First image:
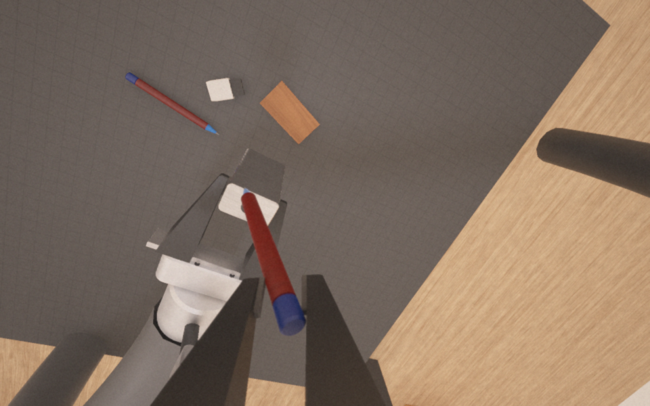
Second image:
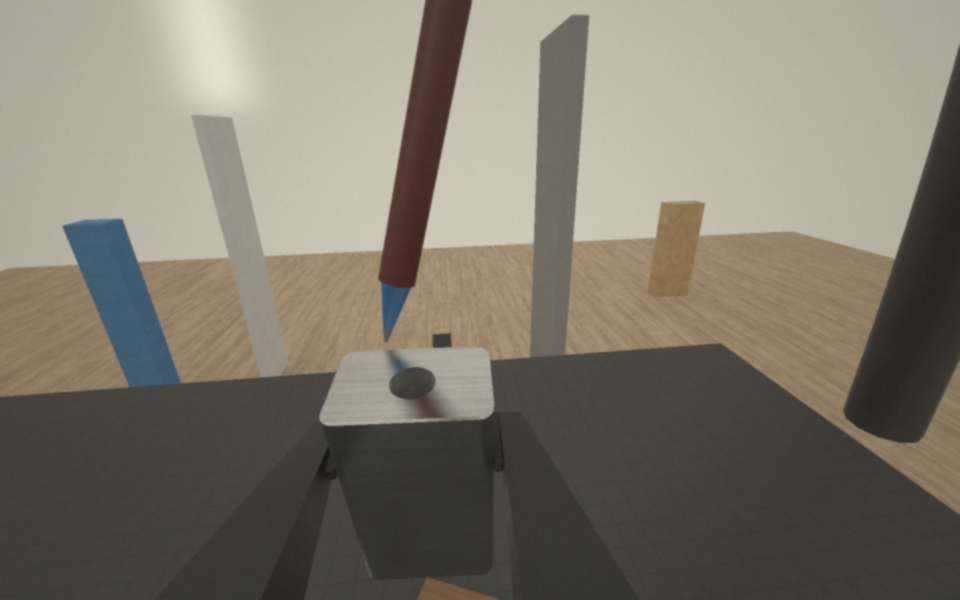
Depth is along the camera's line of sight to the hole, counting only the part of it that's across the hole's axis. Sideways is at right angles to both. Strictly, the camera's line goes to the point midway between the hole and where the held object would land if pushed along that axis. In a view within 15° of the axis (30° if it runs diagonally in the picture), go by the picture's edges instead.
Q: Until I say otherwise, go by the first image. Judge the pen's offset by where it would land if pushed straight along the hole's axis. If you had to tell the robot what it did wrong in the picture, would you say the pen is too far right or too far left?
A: I'd say it's too far left.
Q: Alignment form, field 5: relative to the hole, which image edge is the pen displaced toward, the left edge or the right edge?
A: Left edge
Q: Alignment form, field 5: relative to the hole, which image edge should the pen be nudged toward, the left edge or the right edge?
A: Right edge
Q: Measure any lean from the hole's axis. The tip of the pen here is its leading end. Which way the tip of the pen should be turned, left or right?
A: It should be turned to the right.
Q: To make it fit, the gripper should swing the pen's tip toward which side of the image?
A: Right
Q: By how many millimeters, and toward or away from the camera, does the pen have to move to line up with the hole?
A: 17 mm away from the camera.
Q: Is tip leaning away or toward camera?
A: away
